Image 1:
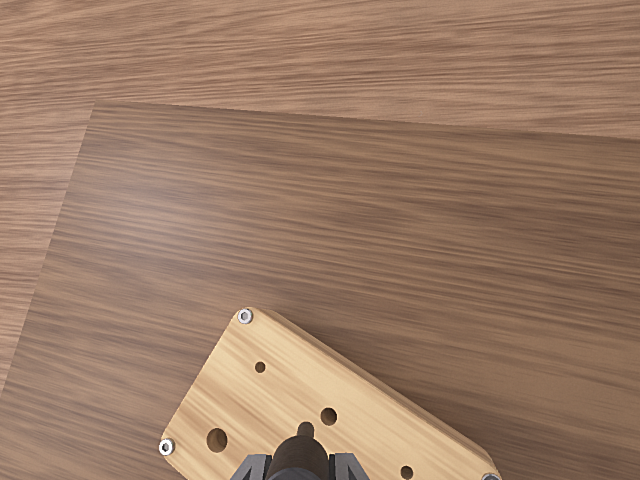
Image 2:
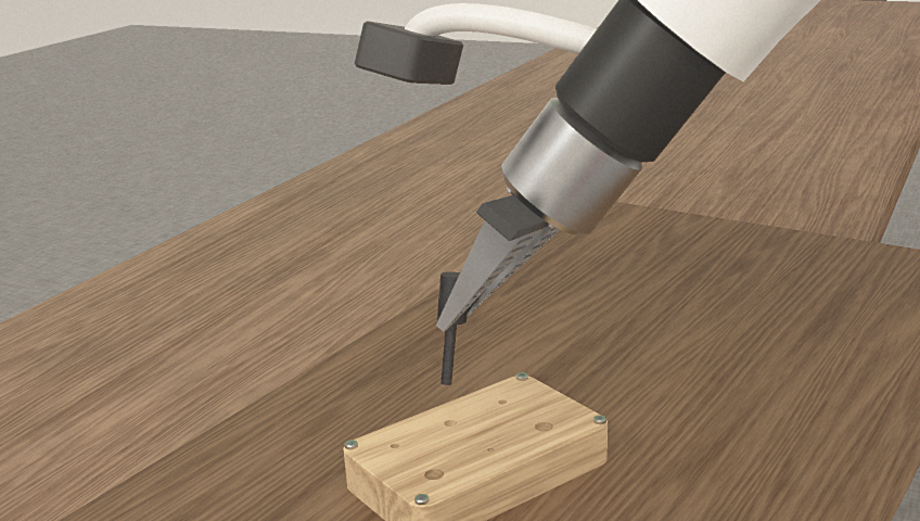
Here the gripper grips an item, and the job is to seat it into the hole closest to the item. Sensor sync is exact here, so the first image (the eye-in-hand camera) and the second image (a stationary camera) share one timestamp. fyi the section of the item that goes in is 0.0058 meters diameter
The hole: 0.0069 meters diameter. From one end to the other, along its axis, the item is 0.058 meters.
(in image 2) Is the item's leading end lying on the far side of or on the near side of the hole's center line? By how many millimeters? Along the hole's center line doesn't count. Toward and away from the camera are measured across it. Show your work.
Image 2: tip at [446, 383], hole at [450, 423]
Image 1: tip at [305, 430], hole at [328, 416]
Let g be the gap along the axis, d the offset away from image 2's camera, and s the offset to the right in image 2
s ≈ -1.0 mm
In image 2 it looks 20.5 mm out along the axis: 0.87 g + 0.5 d = 20.5
In image 1 it looks 8.8 mm out along the axis: 0.28 g - 0.92 d + 0.27 s = 8.8
Solving: g = 24.9 mm, d = -2.3 mm
=> 2.3 mm to the near side
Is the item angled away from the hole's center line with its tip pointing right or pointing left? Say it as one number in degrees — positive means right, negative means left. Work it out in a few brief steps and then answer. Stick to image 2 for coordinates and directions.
Tip at [446, 383]
50 mm back along its center line: [454, 289]
If it were straight, that would be at [441, 295]
The difference has a component of 13.5 px right
At about 1.97 px/mm, that's 13.5 / 1.97 = 6.9 mm
Its tail end leans asin(6.9 / 50) = 8° that way, so its tip points left
=> -8
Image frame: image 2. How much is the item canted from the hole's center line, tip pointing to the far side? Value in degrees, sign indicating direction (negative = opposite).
-11
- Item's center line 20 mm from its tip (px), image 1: [303, 448]
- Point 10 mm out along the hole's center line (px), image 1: [323, 421]
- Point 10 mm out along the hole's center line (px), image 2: [449, 406]
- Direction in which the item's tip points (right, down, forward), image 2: [-0.08, 0.98, 0.18]
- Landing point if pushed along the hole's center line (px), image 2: [448, 425]
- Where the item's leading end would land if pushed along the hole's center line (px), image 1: [322, 416]
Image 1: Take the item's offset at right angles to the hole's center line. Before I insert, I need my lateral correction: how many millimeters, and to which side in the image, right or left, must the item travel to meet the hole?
2.5 mm, right
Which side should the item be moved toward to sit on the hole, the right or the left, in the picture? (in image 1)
right
